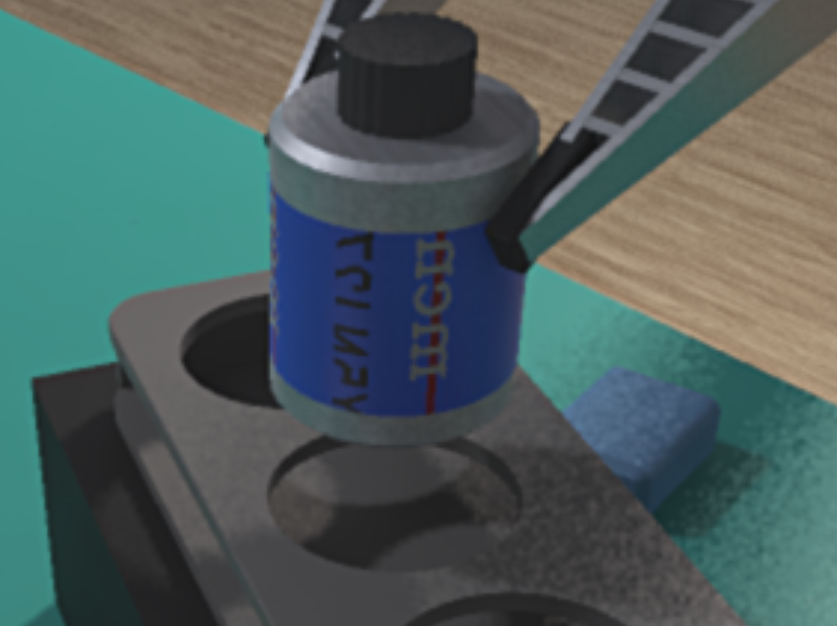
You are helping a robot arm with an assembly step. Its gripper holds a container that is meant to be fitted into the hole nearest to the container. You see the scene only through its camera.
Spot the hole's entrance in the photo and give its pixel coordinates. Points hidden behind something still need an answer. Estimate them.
(393, 494)
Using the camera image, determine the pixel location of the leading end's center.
(391, 387)
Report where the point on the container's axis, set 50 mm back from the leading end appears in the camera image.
(404, 125)
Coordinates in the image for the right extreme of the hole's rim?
(522, 498)
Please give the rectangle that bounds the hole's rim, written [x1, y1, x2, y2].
[266, 424, 522, 572]
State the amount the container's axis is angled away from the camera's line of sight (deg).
58°
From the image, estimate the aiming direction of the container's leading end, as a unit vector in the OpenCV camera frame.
[0.04, 0.75, 0.66]
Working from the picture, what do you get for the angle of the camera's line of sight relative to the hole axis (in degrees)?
55°
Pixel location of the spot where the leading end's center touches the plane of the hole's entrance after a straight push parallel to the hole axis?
(387, 490)
